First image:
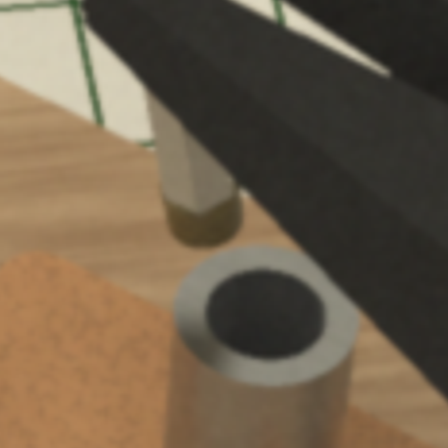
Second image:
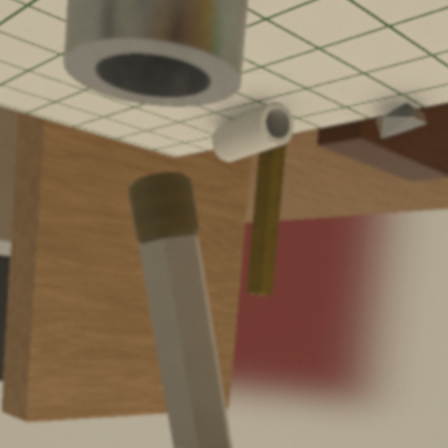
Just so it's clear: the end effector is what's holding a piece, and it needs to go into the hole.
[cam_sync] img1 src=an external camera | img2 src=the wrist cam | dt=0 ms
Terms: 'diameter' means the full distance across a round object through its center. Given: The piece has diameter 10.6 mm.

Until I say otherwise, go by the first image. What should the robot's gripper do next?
Tilt the piece's rear end 8° to the right and 12° away from the viewer, pivoting on its leading end. Shift the piece 9 mm to the right and 5 mm toward the viewer. Then slide it straight in.
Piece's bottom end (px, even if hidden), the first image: (205, 220)
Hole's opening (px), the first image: (266, 314)
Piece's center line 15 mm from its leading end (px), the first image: (195, 160)
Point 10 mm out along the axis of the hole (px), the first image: (271, 265)
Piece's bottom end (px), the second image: (158, 179)
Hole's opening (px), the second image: (153, 77)
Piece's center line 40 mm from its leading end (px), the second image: (198, 418)
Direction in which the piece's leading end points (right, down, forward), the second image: [-0.16, -0.98, -0.08]
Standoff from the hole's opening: 12 mm
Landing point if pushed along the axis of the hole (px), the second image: (164, 102)
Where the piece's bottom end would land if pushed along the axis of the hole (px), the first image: (200, 280)
